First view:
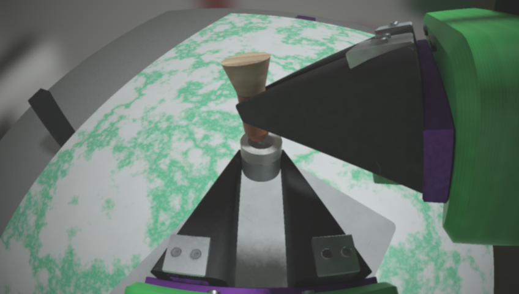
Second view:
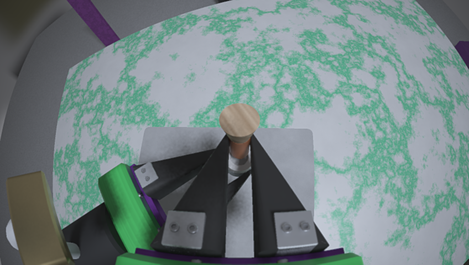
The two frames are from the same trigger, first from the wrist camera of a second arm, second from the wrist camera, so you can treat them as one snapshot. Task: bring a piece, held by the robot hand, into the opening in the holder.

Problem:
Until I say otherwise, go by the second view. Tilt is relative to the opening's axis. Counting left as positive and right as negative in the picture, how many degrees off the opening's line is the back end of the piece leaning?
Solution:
4°
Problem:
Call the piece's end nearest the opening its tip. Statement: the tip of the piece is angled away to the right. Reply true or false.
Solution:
true
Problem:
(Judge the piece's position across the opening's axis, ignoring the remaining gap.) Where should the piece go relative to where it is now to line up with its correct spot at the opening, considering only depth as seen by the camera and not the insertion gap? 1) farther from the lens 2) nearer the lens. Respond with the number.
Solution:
2
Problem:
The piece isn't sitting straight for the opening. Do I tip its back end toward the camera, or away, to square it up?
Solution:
Toward
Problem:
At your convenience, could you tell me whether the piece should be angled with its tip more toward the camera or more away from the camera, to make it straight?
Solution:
Away
